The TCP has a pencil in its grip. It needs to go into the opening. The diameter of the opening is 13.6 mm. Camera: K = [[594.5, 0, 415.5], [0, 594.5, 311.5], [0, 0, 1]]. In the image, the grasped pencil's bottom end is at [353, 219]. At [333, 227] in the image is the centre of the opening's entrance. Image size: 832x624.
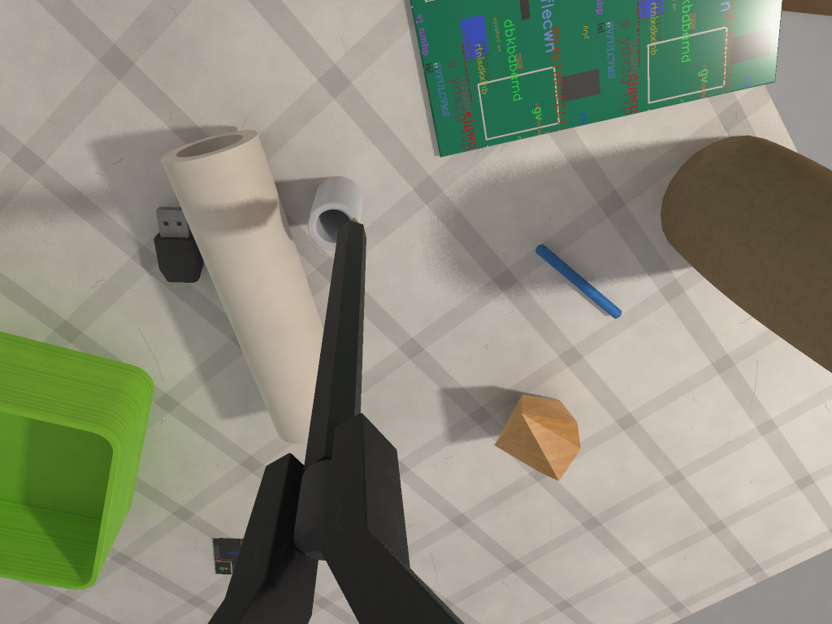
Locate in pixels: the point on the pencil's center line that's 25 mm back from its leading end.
[351, 247]
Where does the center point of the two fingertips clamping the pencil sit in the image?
[331, 458]
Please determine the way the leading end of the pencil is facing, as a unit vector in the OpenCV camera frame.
[-0.06, -0.49, 0.87]
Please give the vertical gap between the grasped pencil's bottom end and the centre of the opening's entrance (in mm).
13.2
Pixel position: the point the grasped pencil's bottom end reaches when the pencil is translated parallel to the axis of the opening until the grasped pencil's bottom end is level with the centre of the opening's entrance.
[355, 206]
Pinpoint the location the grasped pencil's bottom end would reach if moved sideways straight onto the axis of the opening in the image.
[331, 241]
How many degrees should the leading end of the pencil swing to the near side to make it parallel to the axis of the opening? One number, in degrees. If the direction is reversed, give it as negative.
1
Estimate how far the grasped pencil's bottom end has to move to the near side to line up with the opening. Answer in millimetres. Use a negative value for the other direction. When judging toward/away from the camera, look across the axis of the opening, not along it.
-9.8
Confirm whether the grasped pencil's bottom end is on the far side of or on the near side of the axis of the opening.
near side
